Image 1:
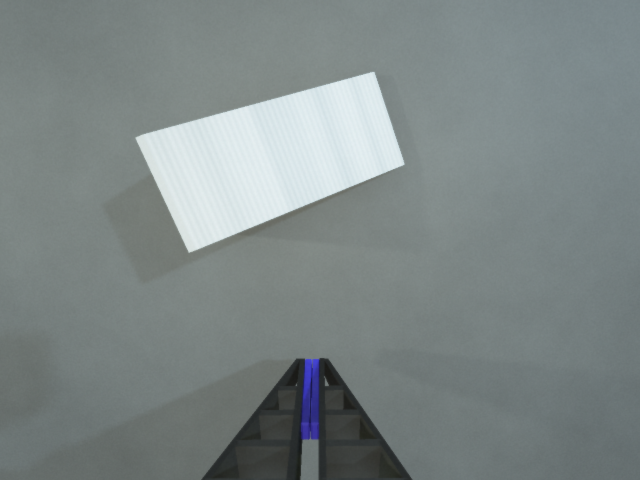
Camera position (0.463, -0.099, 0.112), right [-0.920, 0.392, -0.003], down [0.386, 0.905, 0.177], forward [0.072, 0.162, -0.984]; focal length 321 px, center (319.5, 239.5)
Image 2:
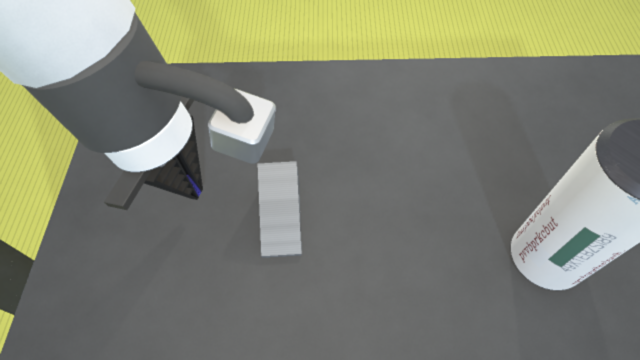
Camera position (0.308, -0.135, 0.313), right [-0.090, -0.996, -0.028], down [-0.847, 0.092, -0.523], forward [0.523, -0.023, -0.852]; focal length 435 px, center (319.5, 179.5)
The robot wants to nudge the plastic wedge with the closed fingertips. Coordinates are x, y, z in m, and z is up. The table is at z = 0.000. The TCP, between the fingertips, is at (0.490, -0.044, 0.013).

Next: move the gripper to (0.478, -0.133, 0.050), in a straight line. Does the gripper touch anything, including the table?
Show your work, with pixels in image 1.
Path of the gripper's tip: (312, 365) to (167, 26)
Height above the table: 0.013 m to 0.050 m
Nothing is in the way.
Answer: No
